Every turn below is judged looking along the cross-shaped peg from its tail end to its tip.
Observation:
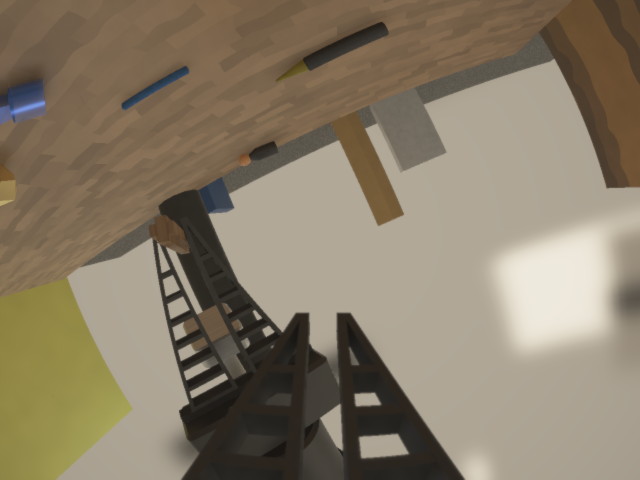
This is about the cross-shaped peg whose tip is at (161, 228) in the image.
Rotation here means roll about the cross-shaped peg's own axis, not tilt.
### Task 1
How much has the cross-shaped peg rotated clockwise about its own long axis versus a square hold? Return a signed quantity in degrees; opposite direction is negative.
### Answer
-15
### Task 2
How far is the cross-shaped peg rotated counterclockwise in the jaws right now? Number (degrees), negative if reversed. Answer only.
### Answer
15
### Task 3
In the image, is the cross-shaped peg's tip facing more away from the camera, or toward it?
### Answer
toward
